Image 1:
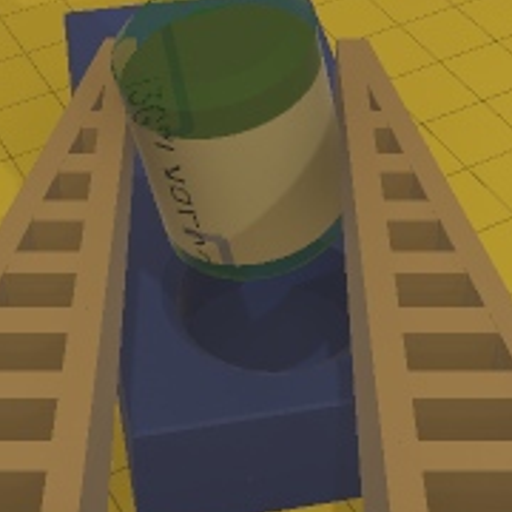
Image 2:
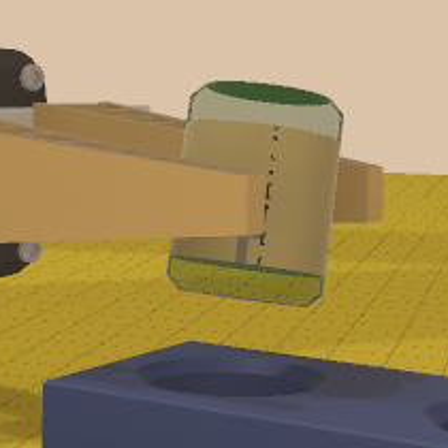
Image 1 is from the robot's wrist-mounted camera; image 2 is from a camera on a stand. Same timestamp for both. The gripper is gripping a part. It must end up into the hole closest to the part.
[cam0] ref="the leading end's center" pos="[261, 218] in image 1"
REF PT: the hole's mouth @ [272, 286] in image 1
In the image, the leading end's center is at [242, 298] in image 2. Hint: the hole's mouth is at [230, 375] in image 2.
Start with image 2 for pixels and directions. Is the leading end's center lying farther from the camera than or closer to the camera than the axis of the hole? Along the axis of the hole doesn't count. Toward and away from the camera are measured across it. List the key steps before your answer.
Image 2: leading end at [242, 298], hole at [230, 375]
Image 1: leading end at [261, 218], hole at [272, 286]
Let g be the gap along the axis, d the offset away from image 2's camera, and s the offset to the right in image 2
s ≈ 1.5 mm
In image 2 it looks 11.4 mm out along the axis: 0.98 g + 0.2 d = 11.4
In image 1 it looks -1.5 mm across the axis (right is positive): -0.74 d - 0.67 s = -1.5
Solving: g = 11.5 mm, d = 0.7 mm
Answer: farther
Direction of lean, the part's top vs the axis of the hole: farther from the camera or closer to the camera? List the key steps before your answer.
If it were straight, the part would be seen about 81° from end-on
It's seen about 91° from end-on
Its top leans 91 - 81 = 10° farther from the camera, so its leading end points closer to the camera
Answer: farther
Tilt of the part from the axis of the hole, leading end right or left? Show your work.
Leading end at [242, 298]
30 mm back along its center line: [267, 100]
If it were straight, that would be at [247, 96]
The difference has a component of 20.5 px right
At about 6.69 px/mm, that's 20.5 / 6.69 = 3.1 mm
Its top leans asin(3.1 / 30) = 6° that way, so its leading end points left
Answer: left
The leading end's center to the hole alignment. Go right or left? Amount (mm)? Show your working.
Leading end at [242, 298], hole at [230, 375]
Gap along the axis ≈ 11.5 mm
Pushed straight in, it lands at [240, 375]
Its miss has a component of 10.0 px right
Scale that way ≈ 6.74 px/mm
Offset = 10.0 / 6.74 = 1.5 mm
Answer: 1.5 mm left
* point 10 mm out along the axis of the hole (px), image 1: [273, 230]
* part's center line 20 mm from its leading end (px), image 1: [228, 99]
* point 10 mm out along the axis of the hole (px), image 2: [232, 308]
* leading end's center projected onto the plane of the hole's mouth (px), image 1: [260, 282]
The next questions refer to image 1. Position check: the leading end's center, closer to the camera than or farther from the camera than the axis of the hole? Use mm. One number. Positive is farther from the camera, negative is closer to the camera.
+0.6
